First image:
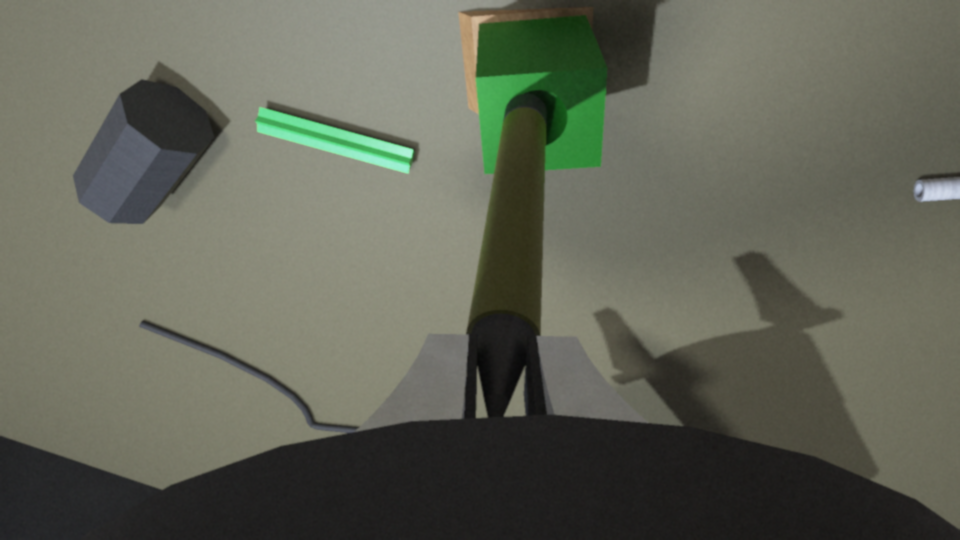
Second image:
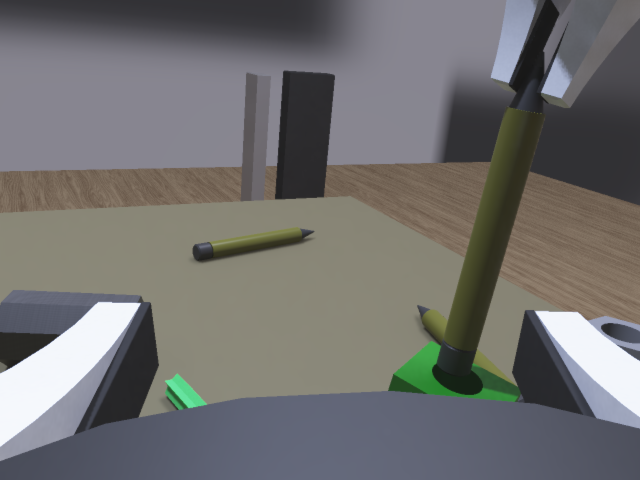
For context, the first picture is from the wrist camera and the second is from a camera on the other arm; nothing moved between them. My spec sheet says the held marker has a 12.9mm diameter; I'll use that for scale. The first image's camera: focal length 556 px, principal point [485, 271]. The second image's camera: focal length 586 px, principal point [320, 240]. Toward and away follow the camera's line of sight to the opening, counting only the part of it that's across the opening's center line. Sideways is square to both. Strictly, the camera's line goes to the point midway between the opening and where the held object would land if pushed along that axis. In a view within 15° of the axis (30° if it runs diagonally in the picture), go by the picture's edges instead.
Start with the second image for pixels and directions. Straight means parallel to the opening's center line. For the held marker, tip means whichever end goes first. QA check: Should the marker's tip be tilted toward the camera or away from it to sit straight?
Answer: The tip should be tilted 4.0° away from the camera.
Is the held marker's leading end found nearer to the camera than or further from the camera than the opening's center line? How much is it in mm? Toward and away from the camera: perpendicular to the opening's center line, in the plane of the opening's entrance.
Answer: 3.6 mm further
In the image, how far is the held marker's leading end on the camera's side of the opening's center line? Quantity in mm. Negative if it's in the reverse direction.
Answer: -3.6
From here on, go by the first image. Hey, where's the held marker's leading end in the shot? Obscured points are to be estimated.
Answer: [525, 112]
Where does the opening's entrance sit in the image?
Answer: [536, 119]
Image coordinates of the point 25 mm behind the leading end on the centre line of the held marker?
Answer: [522, 149]
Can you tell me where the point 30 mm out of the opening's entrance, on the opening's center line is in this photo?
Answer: [542, 169]
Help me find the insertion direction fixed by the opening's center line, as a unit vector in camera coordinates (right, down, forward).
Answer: [0.01, -0.66, 0.75]
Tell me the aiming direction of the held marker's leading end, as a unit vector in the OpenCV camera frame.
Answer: [0.10, -0.62, 0.78]
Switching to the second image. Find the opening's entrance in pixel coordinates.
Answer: [457, 377]
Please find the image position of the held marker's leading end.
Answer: [452, 368]
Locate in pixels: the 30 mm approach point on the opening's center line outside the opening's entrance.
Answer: [483, 309]
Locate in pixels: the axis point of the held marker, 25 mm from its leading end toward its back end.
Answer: [469, 309]
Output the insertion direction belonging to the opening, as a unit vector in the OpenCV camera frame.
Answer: [-0.21, 0.89, 0.40]
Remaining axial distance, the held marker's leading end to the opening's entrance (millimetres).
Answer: 0.7 mm
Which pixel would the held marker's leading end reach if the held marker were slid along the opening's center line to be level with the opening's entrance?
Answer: [452, 370]
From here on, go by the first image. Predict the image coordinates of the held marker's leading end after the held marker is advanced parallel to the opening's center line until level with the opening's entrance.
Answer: [525, 111]
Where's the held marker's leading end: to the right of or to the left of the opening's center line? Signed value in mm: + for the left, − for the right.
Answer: 3.1
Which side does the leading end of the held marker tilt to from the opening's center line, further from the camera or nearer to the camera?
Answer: Further
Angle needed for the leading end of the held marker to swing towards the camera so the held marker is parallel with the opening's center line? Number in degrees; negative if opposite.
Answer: 3.4
